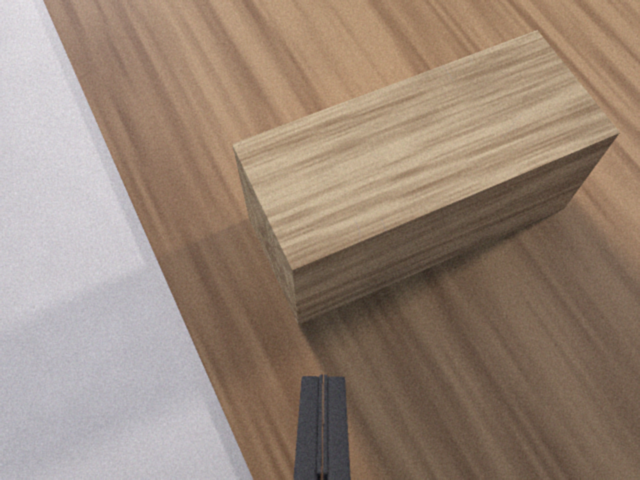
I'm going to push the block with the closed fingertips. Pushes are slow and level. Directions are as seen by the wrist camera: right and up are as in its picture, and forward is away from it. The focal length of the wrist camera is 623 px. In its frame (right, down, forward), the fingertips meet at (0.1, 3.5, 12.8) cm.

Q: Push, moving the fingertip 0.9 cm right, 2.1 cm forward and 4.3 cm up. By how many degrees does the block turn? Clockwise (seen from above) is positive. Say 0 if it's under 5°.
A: 17

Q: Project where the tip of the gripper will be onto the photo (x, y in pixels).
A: (361, 207)

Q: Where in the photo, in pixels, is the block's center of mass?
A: (416, 179)

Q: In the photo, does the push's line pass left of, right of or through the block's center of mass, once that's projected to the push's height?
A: Left of it
